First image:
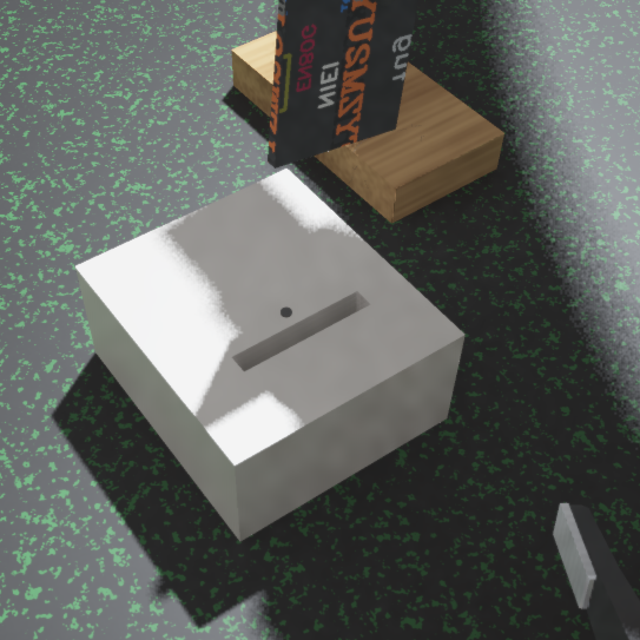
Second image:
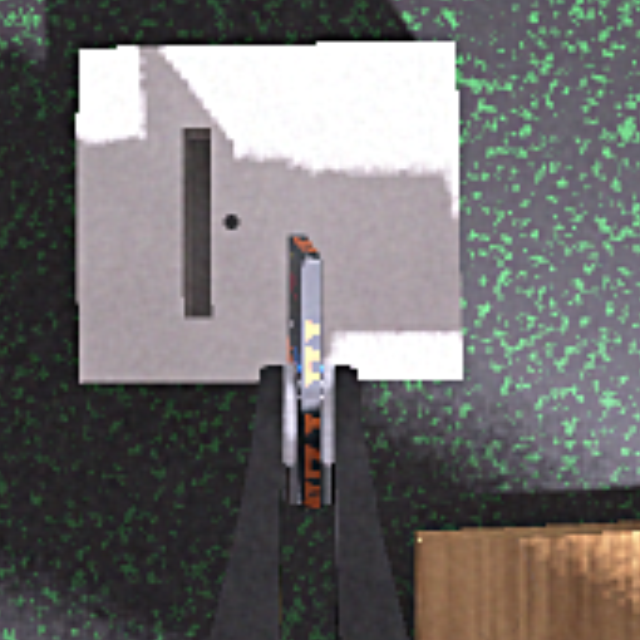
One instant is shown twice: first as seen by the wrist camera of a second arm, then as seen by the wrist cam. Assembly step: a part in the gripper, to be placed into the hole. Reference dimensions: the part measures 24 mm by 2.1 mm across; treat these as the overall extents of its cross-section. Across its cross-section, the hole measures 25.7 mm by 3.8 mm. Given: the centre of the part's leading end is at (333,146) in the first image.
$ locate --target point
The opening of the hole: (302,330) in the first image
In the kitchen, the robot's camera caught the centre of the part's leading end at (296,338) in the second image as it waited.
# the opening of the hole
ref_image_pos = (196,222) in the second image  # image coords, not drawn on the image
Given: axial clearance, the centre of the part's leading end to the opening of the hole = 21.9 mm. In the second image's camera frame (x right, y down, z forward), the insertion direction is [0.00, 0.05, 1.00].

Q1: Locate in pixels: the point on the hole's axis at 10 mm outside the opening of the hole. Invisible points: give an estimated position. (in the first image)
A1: (303,287)
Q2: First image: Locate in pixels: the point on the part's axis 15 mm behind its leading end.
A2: (344,57)
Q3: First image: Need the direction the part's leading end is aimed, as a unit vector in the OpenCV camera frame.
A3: [-0.06, 0.68, 0.73]
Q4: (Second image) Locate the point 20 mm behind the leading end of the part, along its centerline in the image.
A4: (304,365)
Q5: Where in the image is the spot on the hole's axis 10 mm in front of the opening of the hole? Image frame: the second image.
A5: (190,217)
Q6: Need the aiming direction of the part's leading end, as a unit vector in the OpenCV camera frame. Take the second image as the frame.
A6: [-0.05, -0.08, 1.00]
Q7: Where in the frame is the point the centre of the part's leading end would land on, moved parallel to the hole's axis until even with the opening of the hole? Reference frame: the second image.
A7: (298,335)
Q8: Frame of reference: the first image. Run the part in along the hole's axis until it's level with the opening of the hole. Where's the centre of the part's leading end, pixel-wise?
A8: (328,246)
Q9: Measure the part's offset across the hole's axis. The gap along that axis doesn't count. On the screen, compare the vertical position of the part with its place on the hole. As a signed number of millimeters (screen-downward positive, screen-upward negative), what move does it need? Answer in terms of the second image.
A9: -15.1 mm
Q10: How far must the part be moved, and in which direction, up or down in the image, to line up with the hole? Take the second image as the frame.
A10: 15.1 mm up
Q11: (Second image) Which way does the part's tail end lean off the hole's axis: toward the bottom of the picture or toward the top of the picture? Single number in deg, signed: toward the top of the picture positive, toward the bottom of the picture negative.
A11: -7
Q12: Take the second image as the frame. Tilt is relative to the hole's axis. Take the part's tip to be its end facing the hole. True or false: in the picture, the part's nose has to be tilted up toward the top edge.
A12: False
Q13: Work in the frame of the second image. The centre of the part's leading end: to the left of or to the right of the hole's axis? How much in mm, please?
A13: 13.6 mm right
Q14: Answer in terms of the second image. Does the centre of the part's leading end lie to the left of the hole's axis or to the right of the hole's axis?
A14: Right
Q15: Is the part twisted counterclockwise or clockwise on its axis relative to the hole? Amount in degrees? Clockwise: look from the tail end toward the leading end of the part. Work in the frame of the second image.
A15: 1 degree clockwise
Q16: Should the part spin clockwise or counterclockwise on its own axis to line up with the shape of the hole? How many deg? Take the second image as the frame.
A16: 1 degree counterclockwise
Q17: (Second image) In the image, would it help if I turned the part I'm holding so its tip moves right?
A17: Yes
